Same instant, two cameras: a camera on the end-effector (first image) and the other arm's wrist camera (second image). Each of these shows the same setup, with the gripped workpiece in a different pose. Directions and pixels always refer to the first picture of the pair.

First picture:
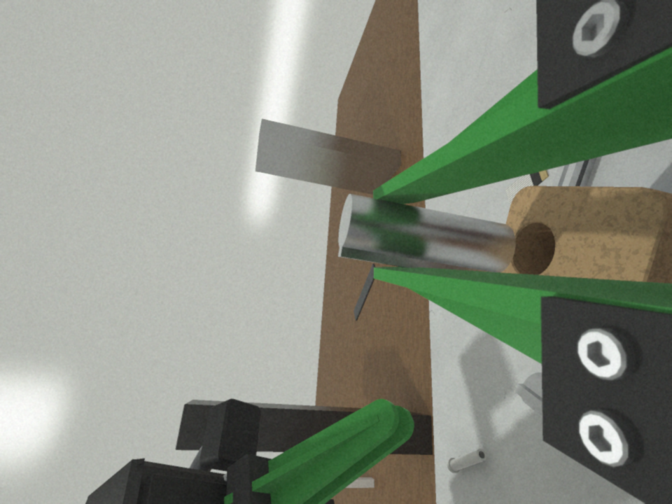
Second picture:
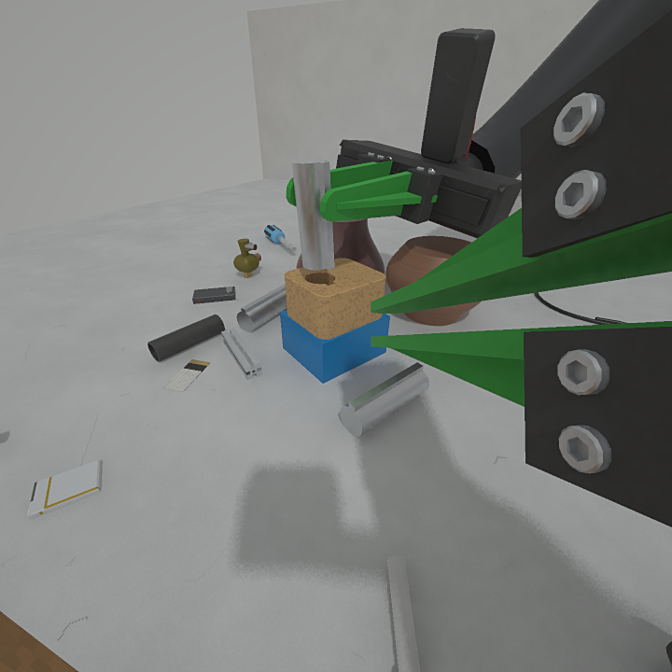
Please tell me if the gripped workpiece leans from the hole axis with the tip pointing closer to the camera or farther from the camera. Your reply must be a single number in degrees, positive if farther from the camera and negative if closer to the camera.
-4

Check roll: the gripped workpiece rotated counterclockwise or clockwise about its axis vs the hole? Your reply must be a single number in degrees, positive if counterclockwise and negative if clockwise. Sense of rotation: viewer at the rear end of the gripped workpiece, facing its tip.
11

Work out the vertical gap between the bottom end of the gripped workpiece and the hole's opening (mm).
9.9 mm

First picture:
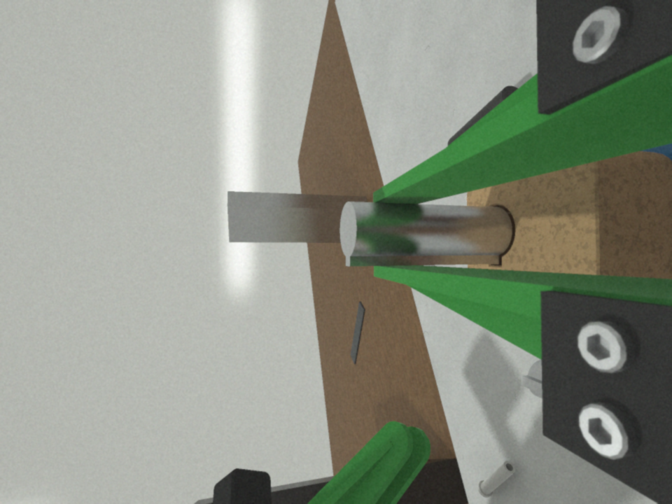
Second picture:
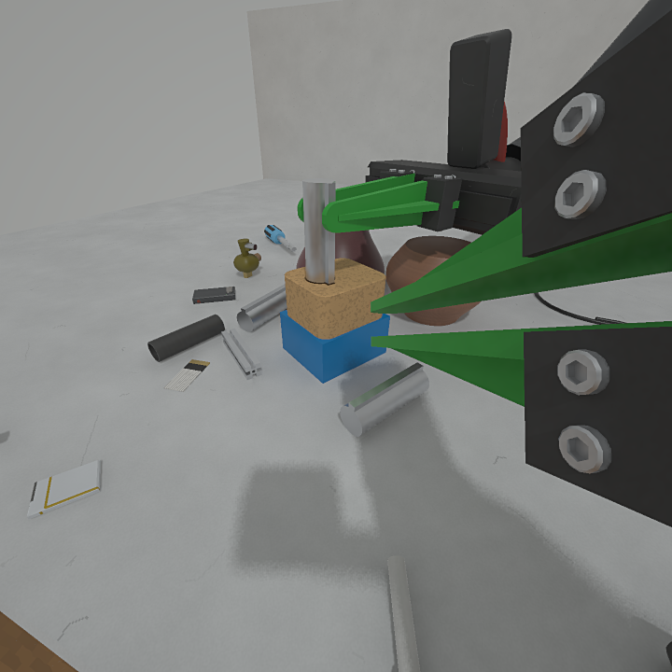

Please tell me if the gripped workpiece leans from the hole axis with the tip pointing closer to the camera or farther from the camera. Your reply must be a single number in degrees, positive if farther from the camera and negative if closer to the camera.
0

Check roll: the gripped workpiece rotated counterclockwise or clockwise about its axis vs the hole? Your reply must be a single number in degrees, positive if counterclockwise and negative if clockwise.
0

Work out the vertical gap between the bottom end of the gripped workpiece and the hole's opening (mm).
0.3 mm
